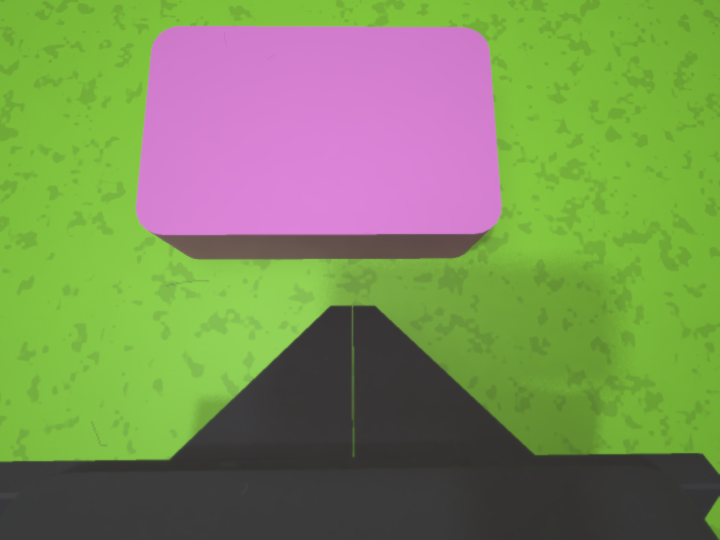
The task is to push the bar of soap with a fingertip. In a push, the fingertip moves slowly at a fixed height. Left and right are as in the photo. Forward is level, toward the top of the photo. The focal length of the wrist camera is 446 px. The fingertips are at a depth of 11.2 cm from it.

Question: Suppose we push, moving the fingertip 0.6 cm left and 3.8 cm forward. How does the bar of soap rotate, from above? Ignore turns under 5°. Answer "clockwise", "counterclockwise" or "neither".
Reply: neither
